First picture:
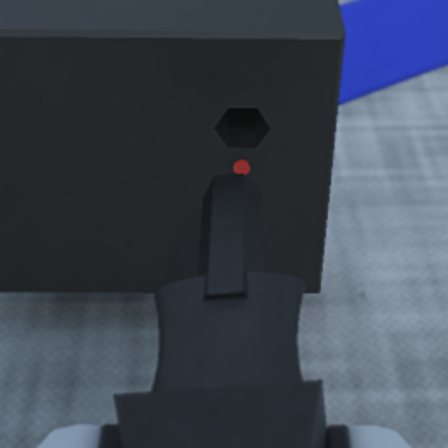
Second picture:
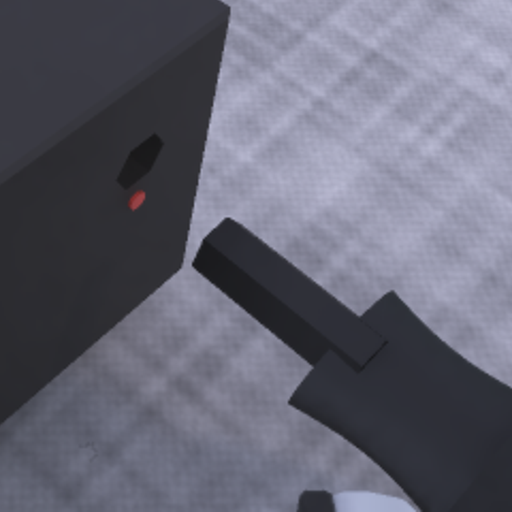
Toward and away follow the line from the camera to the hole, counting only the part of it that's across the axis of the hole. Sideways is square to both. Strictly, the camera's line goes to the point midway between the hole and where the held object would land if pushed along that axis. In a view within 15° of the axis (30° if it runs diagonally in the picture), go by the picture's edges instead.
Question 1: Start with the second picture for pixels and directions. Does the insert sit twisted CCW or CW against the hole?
It sits twisted 8° CCW.
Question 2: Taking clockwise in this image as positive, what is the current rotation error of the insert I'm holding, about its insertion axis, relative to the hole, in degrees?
-8°
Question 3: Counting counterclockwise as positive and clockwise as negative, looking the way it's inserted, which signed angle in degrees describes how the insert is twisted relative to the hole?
8°
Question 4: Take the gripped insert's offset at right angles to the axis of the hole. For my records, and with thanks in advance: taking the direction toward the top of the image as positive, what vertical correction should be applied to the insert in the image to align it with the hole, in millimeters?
+2 mm
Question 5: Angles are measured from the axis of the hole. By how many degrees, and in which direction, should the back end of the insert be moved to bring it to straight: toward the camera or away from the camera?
2°, away from the camera
